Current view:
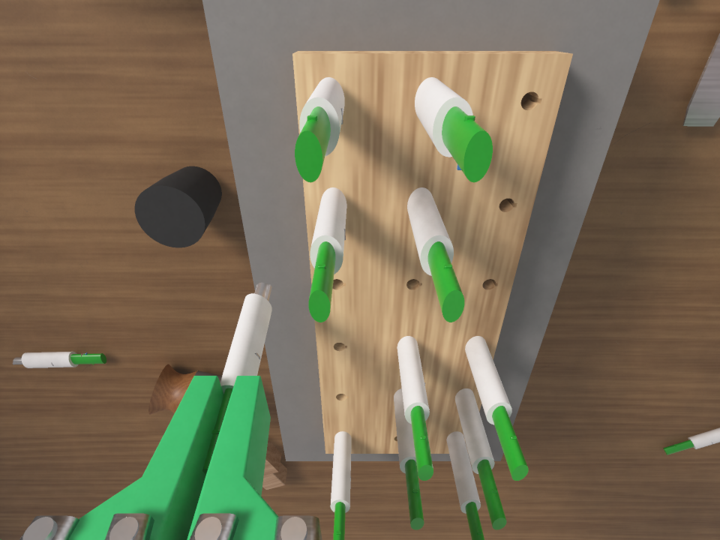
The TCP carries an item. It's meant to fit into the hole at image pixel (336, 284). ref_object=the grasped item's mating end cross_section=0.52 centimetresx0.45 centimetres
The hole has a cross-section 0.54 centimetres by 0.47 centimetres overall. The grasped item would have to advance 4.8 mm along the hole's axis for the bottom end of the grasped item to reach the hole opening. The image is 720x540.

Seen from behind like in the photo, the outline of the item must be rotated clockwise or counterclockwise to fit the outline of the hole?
clockwise

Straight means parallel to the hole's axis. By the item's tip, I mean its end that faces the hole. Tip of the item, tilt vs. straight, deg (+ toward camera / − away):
14°

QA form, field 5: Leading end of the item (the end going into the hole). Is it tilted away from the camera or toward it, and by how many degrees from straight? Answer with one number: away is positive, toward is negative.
-14°
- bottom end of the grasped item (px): [263, 286]
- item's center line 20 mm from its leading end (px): [250, 336]
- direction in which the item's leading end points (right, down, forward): [0.02, -0.73, 0.69]
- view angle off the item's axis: 51°
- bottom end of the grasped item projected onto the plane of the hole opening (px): [266, 278]
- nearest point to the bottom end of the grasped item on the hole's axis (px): [336, 292]
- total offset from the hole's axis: 24.8 mm
